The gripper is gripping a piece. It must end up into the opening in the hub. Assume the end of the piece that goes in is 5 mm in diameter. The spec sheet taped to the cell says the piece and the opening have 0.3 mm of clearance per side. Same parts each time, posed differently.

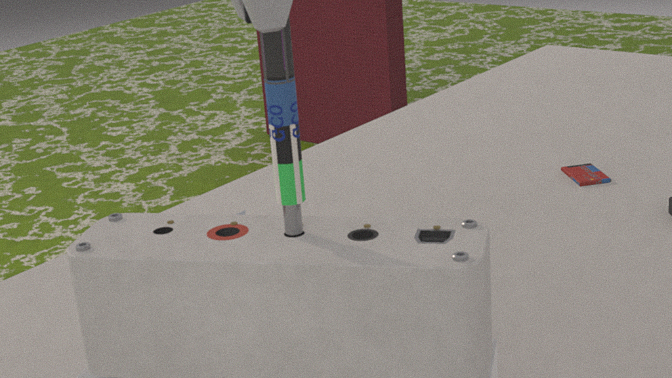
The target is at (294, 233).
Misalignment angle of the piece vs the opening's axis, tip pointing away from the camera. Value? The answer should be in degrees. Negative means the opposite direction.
0

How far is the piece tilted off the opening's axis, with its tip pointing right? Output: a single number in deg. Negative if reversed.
0

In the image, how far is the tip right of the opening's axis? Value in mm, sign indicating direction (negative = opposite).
0

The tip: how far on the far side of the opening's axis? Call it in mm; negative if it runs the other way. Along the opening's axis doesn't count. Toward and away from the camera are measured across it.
0

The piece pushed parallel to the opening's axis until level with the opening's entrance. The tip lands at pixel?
(294, 233)

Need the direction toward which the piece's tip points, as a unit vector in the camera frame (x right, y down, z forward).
[0.07, 0.94, 0.35]

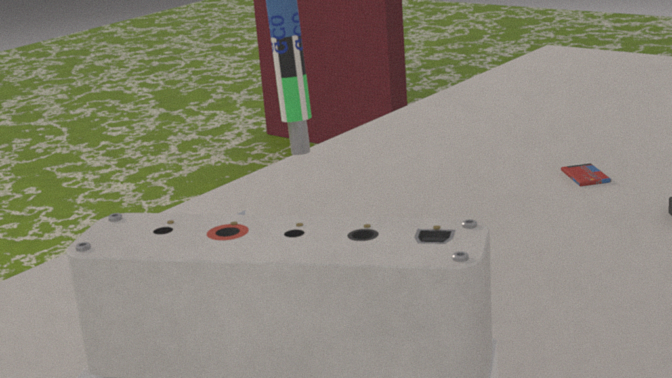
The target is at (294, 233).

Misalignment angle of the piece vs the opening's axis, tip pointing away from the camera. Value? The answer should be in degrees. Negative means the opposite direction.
-7

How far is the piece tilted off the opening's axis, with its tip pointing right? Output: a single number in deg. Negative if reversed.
2

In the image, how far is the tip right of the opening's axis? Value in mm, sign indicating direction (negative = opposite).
4

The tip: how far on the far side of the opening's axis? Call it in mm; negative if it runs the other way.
1

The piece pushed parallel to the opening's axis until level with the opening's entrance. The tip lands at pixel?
(308, 230)

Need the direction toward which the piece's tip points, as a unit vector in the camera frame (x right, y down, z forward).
[0.12, 0.96, 0.24]

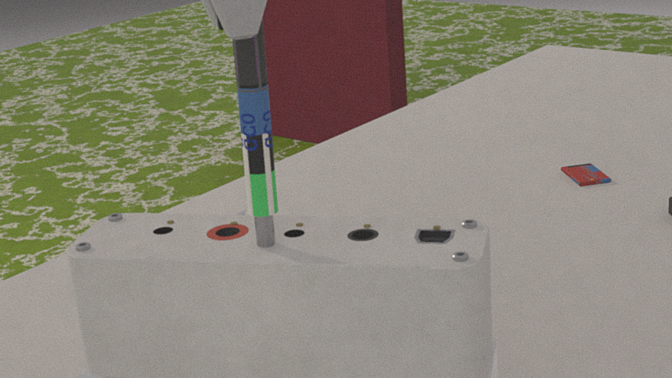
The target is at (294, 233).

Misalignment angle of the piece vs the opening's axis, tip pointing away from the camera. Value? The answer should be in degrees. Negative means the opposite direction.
-2

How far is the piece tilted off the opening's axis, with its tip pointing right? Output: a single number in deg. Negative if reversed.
-1

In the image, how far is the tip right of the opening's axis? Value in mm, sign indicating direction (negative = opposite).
-8

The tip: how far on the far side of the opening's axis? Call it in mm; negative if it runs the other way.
-6

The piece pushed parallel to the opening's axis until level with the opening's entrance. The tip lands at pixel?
(266, 245)

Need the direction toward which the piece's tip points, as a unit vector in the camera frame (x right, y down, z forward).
[0.06, 0.95, 0.32]
